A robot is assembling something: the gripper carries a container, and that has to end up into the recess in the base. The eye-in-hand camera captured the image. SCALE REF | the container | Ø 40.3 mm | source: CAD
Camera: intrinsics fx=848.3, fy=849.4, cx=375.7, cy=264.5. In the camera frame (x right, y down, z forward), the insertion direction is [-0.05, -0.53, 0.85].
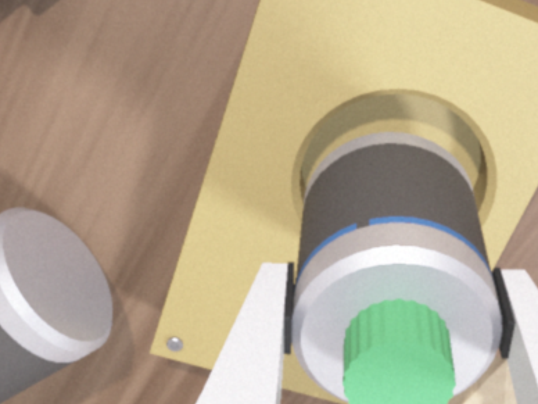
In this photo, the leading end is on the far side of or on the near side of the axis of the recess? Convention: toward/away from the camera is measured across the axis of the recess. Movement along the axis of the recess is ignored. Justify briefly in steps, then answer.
Leading end at (388, 205), recess at (394, 187)
Gap along the axis ≈ 2.8 mm
Pushed straight in, it lands at (388, 200)
Its miss has a component of 11.5 px to the far side
Scale that way ≈ 3.72 px/mm
Offset = 11.5 / 3.72 = 3.1 mm
=> Far side
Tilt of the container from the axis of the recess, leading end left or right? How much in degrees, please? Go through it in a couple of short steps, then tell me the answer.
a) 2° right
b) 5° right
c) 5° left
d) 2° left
Leading end at (388, 205)
50 mm back along its center line: (396, 340)
If it were straight, that would be at (404, 330)
The difference has a component of 9.2 px left
At about 5.3 px/mm, that's 9.2 / 5.3 = 1.7 mm
Its rear end leans asin(1.7 / 50) = 2° that way, so its leading end points right
=> a
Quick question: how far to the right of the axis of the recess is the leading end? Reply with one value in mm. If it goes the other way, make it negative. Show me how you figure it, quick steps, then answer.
Leading end at (388, 205), recess at (394, 187)
Gap along the axis ≈ 2.8 mm
Pushed straight in, it lands at (388, 200)
Its miss has a component of 8.0 px left
Scale that way ≈ 4.18 px/mm
Offset = 8.0 / 4.18 = 1.9 mm
=> -1.9
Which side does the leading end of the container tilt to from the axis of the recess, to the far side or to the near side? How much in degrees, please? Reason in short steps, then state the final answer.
If it were straight, the container would be seen about 28° from end-on
It's seen about 31° from end-on
Its rear end leans 31 - 28 = 3° to the far side, so its leading end points to the near side
=> Near side, 3°
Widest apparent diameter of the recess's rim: 189 px
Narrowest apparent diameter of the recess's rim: 169 px
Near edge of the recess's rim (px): (382, 98)
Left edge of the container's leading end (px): (313, 214)
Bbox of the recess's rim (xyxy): [299, 97, 488, 267]
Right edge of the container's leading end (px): (464, 196)
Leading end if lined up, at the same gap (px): (395, 192)
